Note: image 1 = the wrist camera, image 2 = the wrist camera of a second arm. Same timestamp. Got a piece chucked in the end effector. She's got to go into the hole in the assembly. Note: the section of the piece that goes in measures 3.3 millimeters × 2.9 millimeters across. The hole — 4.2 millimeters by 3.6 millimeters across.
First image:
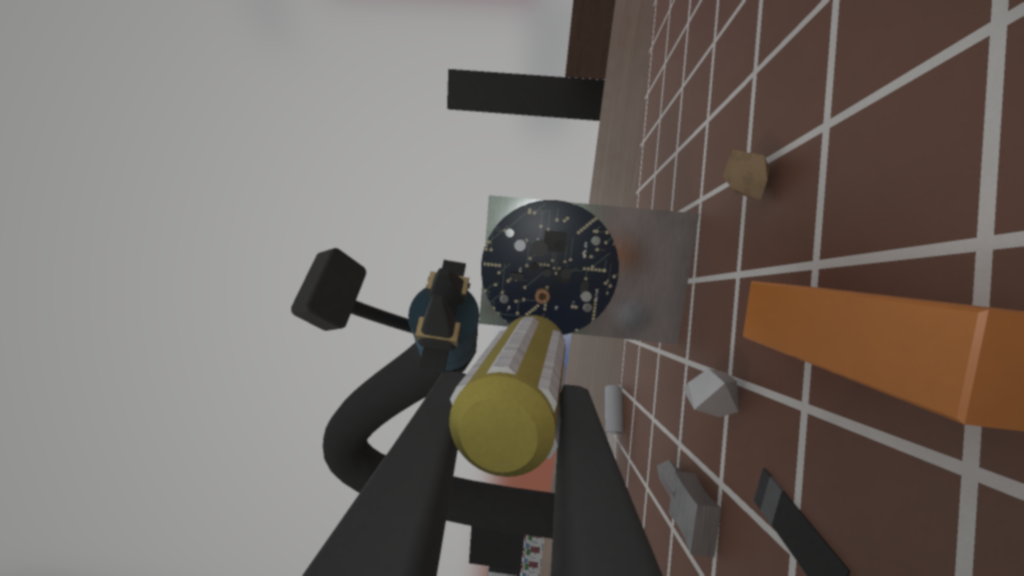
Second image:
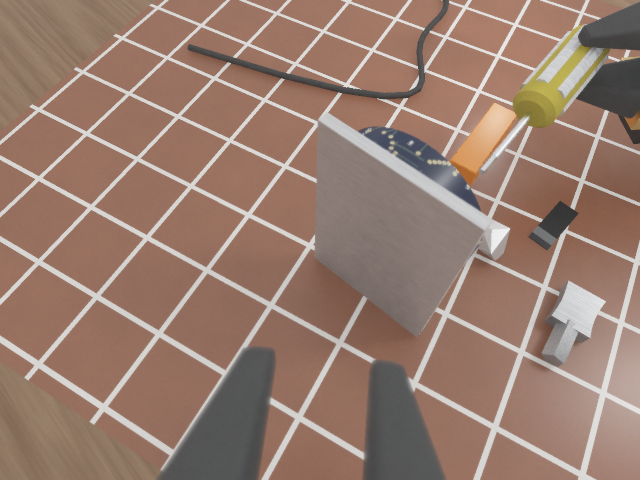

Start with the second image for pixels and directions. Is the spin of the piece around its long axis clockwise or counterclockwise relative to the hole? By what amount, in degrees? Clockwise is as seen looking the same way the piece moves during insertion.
Unclear from this view: probably between 10° clockwise and 25° counterclockwise. I'd look again from closer, or from another side.
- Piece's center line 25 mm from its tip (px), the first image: (539, 331)
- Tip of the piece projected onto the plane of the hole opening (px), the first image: (544, 304)
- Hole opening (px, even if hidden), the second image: (441, 204)
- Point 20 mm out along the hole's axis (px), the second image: (467, 174)
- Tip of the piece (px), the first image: (545, 316)
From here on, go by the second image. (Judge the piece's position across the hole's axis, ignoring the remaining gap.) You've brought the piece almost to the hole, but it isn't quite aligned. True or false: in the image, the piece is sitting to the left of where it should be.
False
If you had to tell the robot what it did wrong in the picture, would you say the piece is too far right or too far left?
I'd say it's too far right.
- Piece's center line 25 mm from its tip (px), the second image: (512, 135)
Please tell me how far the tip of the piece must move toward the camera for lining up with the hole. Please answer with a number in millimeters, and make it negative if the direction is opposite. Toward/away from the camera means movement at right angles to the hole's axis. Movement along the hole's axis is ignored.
0.6
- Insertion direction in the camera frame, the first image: [0.07, -0.17, 0.98]
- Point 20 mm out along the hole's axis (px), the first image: (542, 305)
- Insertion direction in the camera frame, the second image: [-0.65, 0.65, -0.38]
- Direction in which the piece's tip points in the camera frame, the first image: [0.17, -0.15, 0.97]
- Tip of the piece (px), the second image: (481, 172)
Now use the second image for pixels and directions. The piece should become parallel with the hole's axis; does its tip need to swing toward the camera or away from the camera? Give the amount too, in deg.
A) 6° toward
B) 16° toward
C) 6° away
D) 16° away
A
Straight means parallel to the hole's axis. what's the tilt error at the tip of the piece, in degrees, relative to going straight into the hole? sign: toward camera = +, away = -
-6°
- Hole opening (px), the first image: (542, 296)
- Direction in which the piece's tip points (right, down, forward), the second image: [-0.65, 0.70, -0.29]
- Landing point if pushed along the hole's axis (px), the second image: (447, 210)
